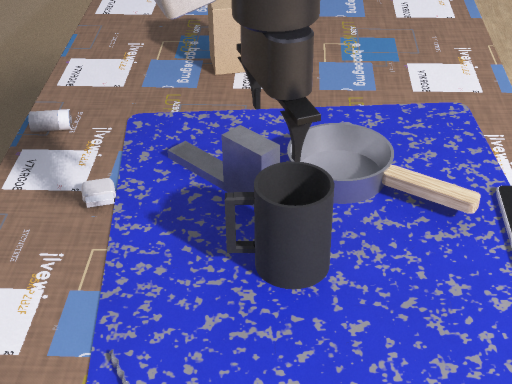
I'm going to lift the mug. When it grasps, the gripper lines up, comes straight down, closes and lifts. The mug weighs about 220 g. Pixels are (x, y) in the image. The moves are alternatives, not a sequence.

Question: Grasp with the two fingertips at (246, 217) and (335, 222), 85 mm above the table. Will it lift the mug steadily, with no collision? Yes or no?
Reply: No

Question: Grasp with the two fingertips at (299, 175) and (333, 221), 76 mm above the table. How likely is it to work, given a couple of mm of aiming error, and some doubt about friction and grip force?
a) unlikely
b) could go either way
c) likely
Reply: b

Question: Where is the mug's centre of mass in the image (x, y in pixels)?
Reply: (286, 230)
